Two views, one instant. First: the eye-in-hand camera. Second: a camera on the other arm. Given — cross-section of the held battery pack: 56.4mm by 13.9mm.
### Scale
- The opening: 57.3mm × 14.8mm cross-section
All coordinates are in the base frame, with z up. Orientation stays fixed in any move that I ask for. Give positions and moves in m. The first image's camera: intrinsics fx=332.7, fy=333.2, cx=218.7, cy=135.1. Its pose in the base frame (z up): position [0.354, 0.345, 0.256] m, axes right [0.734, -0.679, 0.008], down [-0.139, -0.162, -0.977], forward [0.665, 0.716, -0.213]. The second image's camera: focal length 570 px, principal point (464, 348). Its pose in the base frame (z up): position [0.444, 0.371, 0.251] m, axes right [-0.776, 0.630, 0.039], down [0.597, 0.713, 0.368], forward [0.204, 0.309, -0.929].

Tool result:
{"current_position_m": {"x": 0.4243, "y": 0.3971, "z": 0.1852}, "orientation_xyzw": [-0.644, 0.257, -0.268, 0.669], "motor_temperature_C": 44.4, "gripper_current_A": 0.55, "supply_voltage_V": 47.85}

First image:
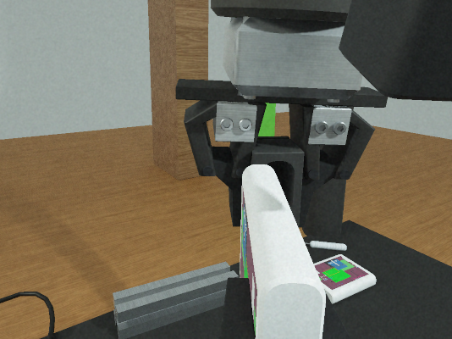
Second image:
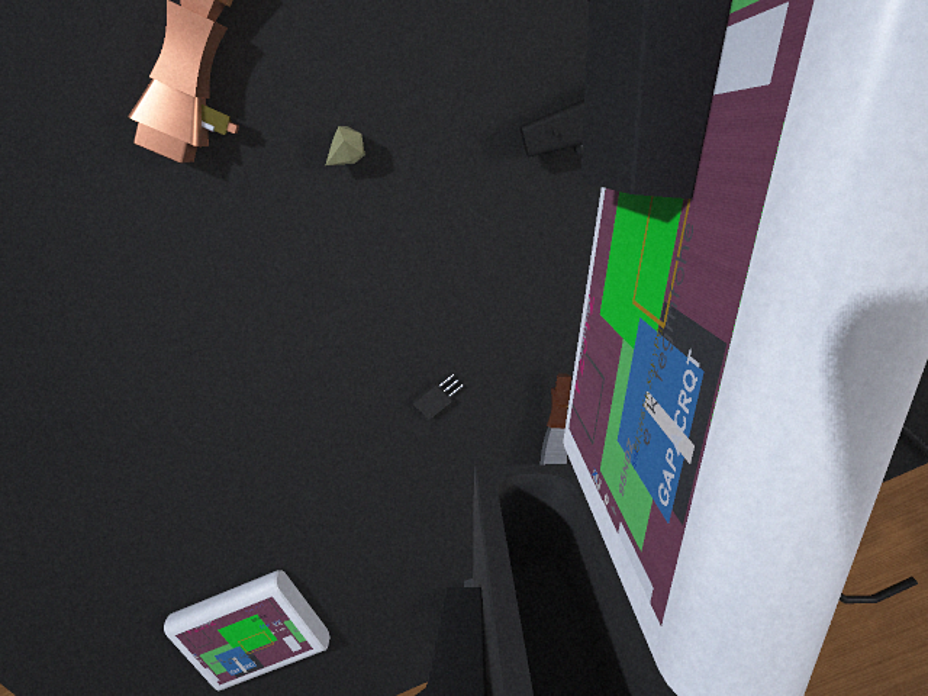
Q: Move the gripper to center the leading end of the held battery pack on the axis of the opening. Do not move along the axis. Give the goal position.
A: {"x": 0.4325, "y": 0.3905, "z": 0.1824}
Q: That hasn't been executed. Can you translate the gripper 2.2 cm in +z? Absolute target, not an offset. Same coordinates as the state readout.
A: {"x": 0.4243, "y": 0.3971, "z": 0.2072}
